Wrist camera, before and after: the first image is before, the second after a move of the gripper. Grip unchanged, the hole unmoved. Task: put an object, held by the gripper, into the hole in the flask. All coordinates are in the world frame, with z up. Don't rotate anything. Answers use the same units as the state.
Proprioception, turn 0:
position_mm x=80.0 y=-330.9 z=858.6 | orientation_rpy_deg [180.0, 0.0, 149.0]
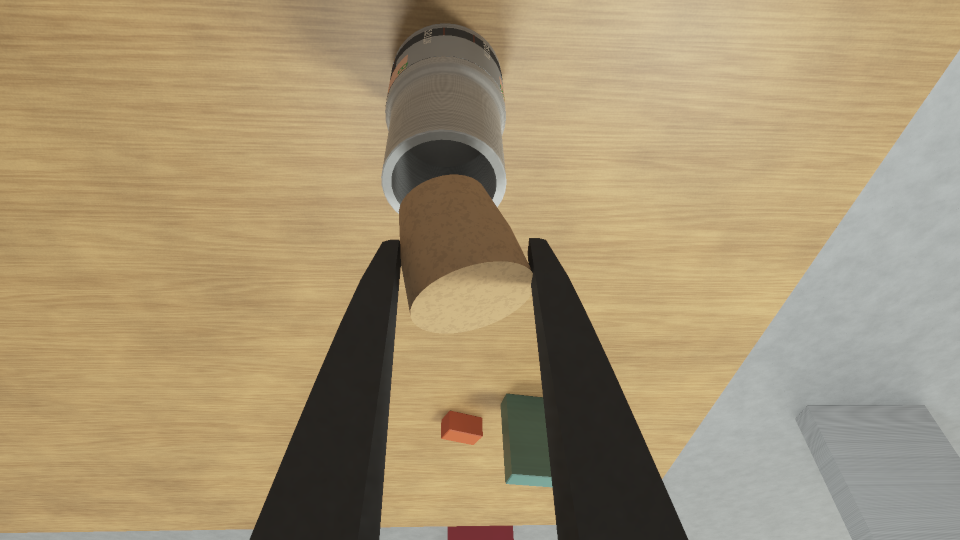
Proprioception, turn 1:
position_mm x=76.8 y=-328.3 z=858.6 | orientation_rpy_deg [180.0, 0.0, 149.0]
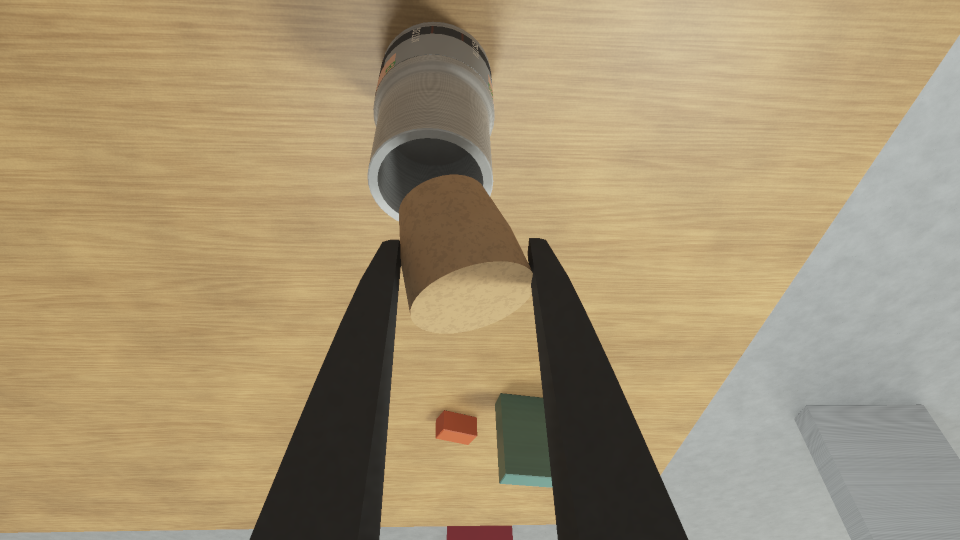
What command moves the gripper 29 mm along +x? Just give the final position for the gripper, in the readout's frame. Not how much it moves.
x=105.8 y=-328.3 z=858.6

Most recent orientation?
[180.0, 0.0, 149.0]

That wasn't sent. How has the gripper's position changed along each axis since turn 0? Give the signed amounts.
x=-3.2 y=2.6 z=0.0
